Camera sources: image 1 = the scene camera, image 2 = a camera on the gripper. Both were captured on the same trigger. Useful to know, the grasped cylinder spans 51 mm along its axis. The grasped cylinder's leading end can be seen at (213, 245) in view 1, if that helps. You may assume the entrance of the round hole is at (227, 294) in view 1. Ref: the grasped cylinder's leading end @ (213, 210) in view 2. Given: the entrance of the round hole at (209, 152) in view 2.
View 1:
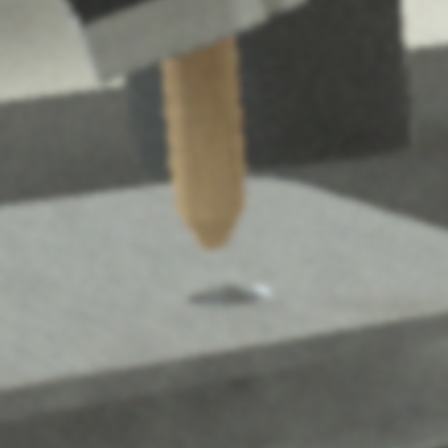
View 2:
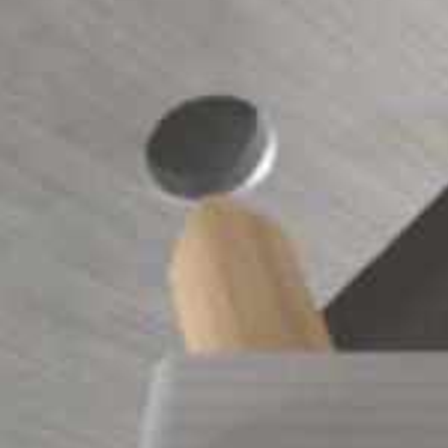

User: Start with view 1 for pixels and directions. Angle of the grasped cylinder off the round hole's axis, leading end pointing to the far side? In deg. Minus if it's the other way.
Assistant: +6
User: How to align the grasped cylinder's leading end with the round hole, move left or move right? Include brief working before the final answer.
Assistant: Leading end at (213, 245), round hole at (227, 294)
Gap along the axis ≈ 6.1 mm
Pushed straight in, it lands at (216, 295)
Its miss has a component of 11.0 px left
Scale that way ≈ 8.37 px/mm
Offset = 11.0 / 8.37 = 1.3 mm
Final answer: Right
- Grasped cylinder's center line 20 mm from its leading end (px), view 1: (201, 83)
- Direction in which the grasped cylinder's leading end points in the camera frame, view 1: [0.06, 0.96, 0.27]
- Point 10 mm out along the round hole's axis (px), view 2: (243, 235)
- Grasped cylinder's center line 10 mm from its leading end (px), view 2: (250, 318)
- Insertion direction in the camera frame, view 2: [-0.33, -0.44, 0.83]
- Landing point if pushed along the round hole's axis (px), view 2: (194, 160)
